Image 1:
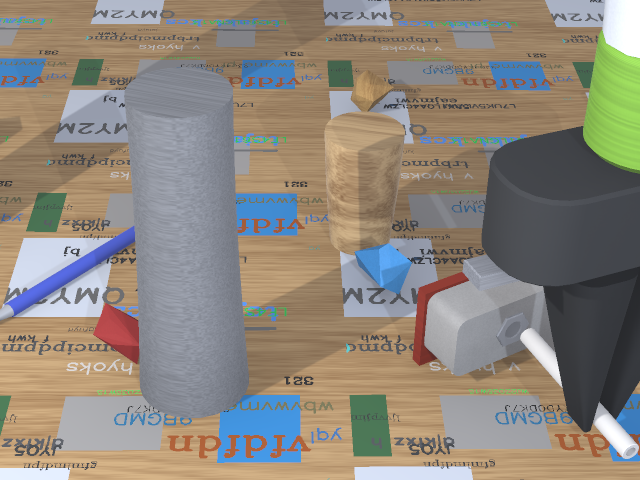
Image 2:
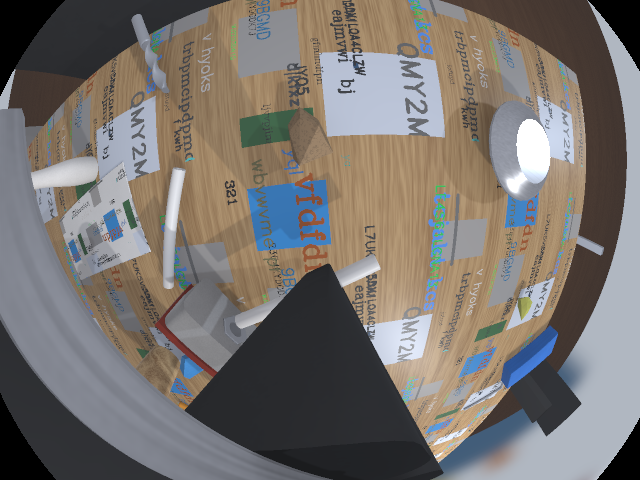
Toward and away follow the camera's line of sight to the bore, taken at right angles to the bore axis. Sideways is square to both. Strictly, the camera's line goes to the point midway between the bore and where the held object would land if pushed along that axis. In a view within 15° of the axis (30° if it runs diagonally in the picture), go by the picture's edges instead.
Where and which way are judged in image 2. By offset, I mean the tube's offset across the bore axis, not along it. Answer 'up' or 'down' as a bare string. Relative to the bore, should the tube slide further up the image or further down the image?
down

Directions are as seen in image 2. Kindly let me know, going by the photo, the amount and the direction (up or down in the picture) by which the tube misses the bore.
Up, 2.4 mm

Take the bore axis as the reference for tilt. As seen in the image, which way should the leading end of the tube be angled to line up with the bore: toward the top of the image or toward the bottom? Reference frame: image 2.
bottom

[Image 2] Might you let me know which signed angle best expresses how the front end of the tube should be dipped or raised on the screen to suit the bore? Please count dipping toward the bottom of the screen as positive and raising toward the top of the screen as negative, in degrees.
+8°

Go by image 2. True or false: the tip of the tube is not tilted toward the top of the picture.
False

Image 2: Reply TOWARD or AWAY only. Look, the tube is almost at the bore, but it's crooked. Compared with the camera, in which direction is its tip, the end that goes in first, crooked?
TOWARD

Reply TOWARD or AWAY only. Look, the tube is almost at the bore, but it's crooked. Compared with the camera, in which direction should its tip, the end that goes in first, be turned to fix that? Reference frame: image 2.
AWAY

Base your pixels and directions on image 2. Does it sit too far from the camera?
No.

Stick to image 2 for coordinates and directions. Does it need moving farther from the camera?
Yes.
